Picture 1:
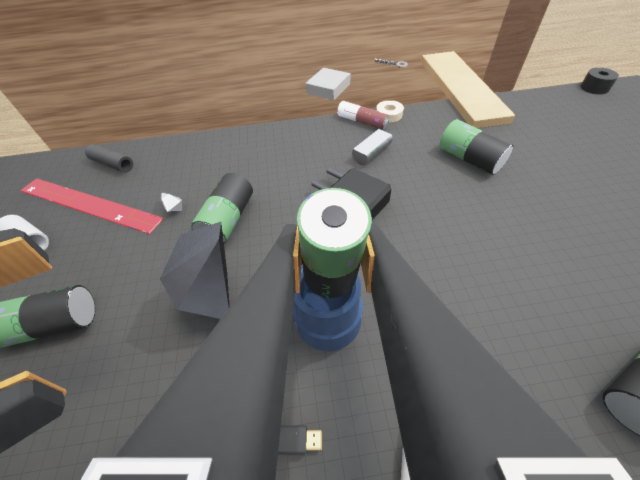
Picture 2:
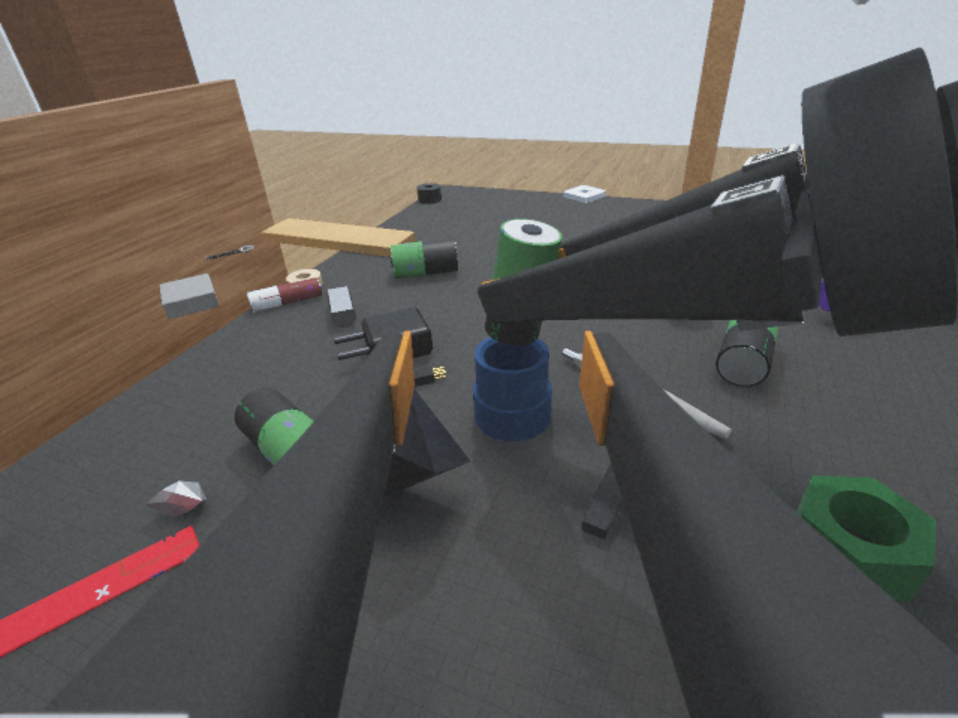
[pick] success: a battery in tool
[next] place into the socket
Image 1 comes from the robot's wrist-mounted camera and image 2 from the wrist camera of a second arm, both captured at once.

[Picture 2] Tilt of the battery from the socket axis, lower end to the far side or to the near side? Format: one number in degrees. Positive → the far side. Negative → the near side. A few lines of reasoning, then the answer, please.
If it were straight, the battery would be seen about 59° from end-on
It's seen about 57° from end-on
Its rear end leans 59 - 57 = 2° to the near side, so its lower end points to the far side
=> 2
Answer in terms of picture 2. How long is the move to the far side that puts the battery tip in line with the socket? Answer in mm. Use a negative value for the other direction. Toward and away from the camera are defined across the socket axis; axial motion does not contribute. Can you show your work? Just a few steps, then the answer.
Picture 2: lower end at (511, 330), socket at (511, 351)
Picture 1: lower end at (330, 272), socket at (325, 285)
Let g be the gap along the axis, d the offset away from picture 2's camera, and s the offset to the right in picture 2
s ≈ 0.2 mm
In picture 2 it looks 10.0 mm out along the axis: 0.84 g + 0.55 d = 10.0
In picture 1 it looks 2.7 mm across the axis (right is positive): 0.91 d + 0.42 s = 2.7
Solving: g = 10.0 mm, d = 2.9 mm
=> -2.9
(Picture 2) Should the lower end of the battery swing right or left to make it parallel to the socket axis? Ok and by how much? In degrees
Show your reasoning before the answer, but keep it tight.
Lower end at (511, 330)
50 mm back along its center line: (531, 231)
If it were straight, that would be at (510, 228)
The difference has a component of 21.4 px right
At about 2.4 px/mm, that's 21.4 / 2.4 = 8.9 mm
Its rear end leans asin(8.9 / 50) = 10° that way, so its lower end points left
=> Right, 10°
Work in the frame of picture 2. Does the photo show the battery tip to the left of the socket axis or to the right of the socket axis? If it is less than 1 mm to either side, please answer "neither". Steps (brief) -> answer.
Lower end at (511, 330), socket at (511, 351)
Gap along the axis ≈ 10.1 mm
Pushed straight in, it lands at (512, 348)
Its miss has a component of 0.4 px right
Scale that way ≈ 2.09 px/mm
Offset = 0.4 / 2.09 = 0.2 mm
=> neither
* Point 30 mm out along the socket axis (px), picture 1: (323, 250)
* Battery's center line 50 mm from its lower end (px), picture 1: (334, 217)
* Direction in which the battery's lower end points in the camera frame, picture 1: [0.00, 0.47, 0.88]
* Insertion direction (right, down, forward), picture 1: [0.05, 0.62, 0.78]
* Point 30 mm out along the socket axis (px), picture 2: (510, 295)
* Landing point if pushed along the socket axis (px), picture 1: (330, 283)
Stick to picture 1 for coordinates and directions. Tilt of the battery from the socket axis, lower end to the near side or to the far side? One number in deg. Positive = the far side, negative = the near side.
10
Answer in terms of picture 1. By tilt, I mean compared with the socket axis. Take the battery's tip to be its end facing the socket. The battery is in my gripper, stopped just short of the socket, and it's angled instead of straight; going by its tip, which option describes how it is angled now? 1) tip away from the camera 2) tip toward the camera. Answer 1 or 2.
1
